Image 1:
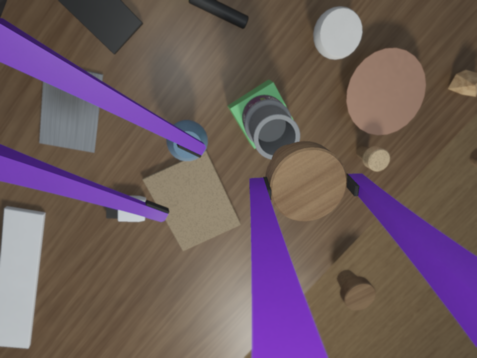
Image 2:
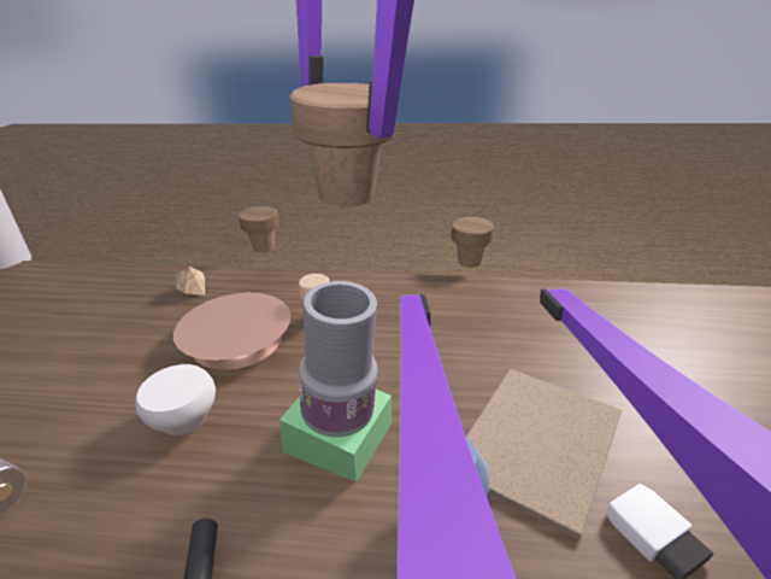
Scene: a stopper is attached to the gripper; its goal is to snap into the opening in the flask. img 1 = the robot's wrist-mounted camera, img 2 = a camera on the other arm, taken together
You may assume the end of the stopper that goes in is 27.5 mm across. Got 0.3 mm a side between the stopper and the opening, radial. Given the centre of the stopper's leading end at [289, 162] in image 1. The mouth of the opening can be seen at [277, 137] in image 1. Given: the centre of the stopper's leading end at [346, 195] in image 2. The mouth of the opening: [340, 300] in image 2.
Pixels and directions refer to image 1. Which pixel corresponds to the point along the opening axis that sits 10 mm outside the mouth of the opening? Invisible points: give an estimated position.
[279, 141]

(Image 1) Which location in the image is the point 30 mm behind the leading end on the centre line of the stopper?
[303, 179]

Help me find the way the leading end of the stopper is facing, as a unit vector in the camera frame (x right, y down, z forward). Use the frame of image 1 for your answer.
[-0.10, -0.34, 0.93]

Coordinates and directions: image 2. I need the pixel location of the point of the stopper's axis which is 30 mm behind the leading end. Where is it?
[344, 119]

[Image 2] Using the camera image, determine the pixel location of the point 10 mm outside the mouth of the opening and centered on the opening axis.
[341, 283]

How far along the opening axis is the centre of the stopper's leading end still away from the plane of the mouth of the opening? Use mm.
54.2 mm

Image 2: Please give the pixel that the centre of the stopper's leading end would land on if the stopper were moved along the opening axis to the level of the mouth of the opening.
[342, 303]

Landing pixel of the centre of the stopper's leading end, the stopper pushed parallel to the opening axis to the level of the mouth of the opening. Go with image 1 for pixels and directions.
[274, 137]

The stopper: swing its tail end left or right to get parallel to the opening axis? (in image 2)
right

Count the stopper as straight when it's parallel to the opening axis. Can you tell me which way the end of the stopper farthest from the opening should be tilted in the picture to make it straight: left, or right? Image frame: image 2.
Right

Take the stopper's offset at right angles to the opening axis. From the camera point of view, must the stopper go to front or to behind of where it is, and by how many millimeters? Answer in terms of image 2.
To behind, 1.7 mm
